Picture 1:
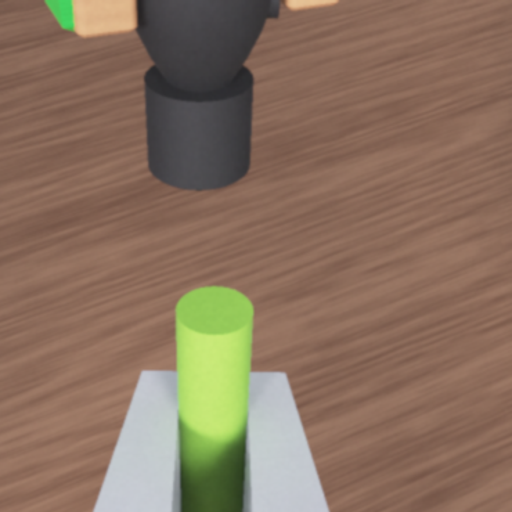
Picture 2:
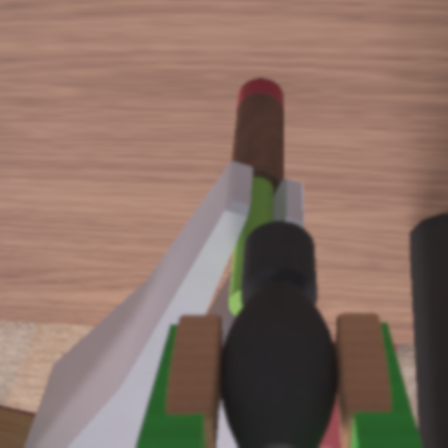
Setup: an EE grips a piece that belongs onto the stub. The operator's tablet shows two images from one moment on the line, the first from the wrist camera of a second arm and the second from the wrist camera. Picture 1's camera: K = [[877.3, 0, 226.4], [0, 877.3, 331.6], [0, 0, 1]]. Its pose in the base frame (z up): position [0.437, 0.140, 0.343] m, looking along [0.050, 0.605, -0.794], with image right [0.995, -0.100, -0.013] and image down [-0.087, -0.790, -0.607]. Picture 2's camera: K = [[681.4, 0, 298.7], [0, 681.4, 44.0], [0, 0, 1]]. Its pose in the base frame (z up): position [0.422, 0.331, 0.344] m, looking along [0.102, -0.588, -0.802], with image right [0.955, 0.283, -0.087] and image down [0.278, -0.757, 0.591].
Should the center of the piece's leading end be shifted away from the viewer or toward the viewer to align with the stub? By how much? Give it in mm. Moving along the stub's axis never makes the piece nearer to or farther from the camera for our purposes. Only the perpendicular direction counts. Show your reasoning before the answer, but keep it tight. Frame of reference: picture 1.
Picture 1: leading end at [199, 165], stub at [214, 310]
Picture 2: leading end at [279, 247], stub at [250, 304]
Let g be the gap along the axis, d the offset away from picture 1's camera, and s the offset to the right in picture 1
s ≈ -2.0 mm
In picture 1 it looks 18.8 mm out along the axis: 0.78 g + 0.63 d + 0.01 s = 18.8
In picture 2 it looks -10.1 mm out along the axis: 0.73 g - 0.65 d + 0.21 s = -10.1
Solving: g = 6.3 mm, d = 22.0 mm
So: 22.0 mm toward

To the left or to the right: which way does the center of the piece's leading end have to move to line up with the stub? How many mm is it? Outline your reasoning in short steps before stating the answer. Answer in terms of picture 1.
Leading end at [199, 165], stub at [214, 310]
Gap along the axis ≈ 6.4 mm
Pushed straight on, it lands at [199, 207]
Its miss has a component of 15.9 px to the left
Scale that way ≈ 7.98 px/mm
Offset = 15.9 / 7.98 = 2.0 mm
So: 2.0 mm right
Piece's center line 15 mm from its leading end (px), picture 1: [198, 53]
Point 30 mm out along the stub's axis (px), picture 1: [217, 61]
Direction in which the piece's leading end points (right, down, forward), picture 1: [-0.02, 0.76, 0.65]
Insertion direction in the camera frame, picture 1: [-0.02, 0.76, 0.65]
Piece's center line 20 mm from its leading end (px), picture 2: [279, 335]
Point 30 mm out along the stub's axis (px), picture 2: [243, 443]
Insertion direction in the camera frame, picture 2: [-0.02, -0.44, 0.90]
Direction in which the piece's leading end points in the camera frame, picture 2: [-0.02, -0.44, 0.90]
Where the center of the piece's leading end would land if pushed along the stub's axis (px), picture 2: [279, 224]
